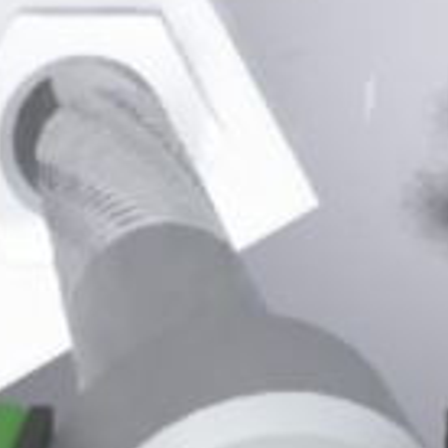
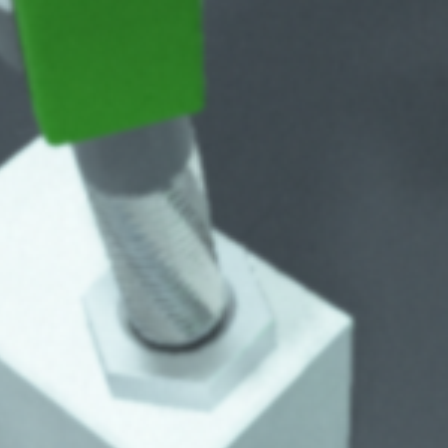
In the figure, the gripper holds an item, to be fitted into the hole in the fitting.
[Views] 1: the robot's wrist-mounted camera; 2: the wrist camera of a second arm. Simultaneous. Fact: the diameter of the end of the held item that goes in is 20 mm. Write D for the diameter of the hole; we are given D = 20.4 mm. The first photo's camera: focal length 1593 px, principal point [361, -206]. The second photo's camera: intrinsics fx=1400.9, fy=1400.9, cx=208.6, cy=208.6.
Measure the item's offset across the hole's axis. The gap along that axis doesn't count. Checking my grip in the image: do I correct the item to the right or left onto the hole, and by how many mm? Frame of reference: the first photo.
Left, 3.5 mm

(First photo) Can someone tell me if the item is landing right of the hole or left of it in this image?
It's landing right of it.

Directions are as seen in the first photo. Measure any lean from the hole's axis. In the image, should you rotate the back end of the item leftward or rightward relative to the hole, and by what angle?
Leftward, 8.7°

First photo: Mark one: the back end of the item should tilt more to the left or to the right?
left

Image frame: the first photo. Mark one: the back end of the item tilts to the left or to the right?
right

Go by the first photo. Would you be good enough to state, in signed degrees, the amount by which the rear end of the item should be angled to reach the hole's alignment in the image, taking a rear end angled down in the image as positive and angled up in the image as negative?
-5.6°

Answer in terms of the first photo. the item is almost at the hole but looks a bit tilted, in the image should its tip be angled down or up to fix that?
its tip should be angled down.

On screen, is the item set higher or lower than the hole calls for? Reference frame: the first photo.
lower

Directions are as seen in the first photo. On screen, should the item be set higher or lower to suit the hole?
higher
